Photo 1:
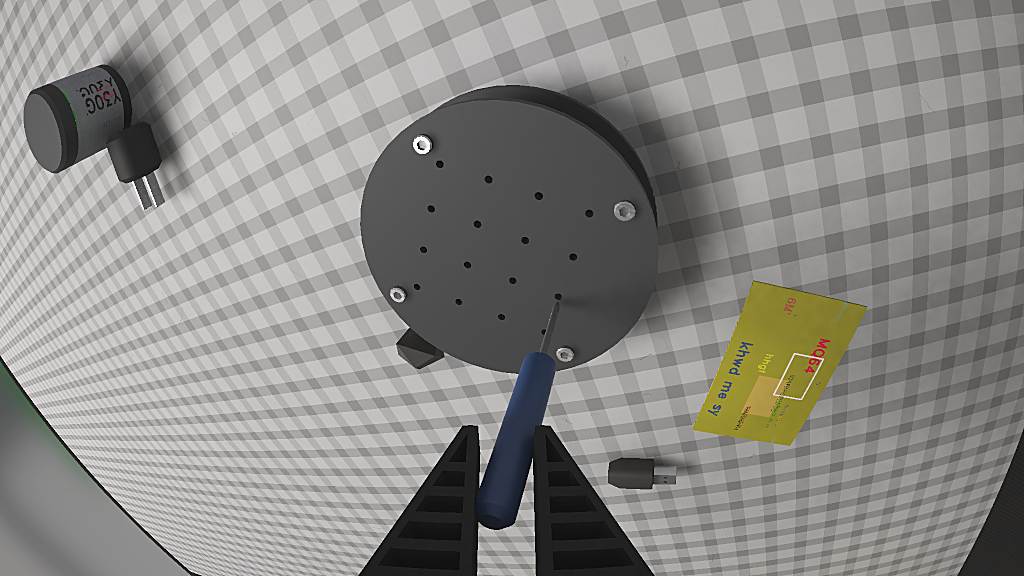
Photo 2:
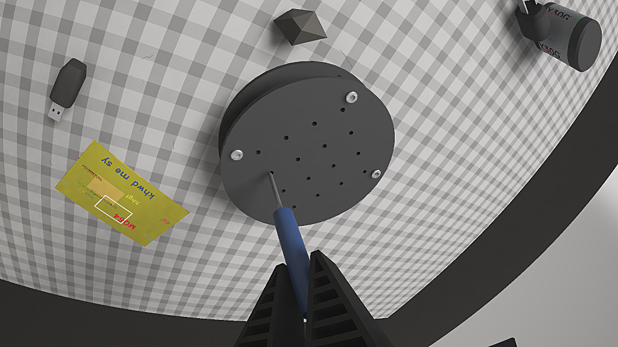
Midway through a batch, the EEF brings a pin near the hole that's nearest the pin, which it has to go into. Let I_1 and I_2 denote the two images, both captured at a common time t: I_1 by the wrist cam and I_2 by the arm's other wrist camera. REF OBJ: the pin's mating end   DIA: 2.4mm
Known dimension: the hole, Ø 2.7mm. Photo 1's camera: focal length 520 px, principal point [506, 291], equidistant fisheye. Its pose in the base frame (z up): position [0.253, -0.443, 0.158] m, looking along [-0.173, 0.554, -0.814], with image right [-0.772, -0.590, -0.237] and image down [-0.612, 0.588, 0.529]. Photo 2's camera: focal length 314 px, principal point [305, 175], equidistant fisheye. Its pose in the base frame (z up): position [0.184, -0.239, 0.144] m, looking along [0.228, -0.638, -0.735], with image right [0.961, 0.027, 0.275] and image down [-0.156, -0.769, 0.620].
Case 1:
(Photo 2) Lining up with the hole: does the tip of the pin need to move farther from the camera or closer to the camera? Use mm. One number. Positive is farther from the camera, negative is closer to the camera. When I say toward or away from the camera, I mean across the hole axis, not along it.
+2
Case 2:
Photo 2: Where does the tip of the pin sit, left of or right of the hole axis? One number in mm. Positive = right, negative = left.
-1
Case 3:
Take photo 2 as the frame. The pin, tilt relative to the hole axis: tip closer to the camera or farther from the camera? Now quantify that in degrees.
0 degrees
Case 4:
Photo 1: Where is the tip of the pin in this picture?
[558, 301]
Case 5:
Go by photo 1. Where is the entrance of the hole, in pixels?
[558, 296]
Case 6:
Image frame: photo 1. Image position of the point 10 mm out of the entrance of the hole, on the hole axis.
[553, 312]
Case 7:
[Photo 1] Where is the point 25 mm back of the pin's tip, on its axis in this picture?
[545, 345]
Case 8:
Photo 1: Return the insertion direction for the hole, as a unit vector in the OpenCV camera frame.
[0.24, -0.53, 0.81]
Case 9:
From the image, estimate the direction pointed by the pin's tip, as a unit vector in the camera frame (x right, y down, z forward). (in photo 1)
[0.24, -0.53, 0.81]
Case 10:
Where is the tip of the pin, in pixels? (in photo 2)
[269, 171]
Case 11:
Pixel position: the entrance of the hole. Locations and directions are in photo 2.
[271, 172]
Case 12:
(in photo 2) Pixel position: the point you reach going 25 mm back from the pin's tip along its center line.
[278, 201]
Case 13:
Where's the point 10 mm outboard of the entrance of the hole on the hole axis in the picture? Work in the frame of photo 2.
[274, 184]
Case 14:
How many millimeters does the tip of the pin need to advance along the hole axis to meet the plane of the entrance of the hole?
0 mm
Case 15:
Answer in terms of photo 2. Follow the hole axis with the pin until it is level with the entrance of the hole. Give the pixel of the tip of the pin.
[269, 171]
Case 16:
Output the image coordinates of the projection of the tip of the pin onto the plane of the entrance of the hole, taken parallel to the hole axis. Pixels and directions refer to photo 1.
[558, 301]
